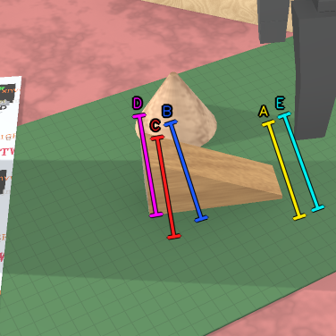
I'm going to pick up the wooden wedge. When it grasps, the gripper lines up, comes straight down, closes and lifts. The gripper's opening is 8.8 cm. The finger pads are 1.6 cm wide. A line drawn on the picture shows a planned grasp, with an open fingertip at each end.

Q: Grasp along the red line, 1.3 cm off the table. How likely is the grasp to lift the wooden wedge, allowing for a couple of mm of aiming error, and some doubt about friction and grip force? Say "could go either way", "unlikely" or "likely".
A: likely
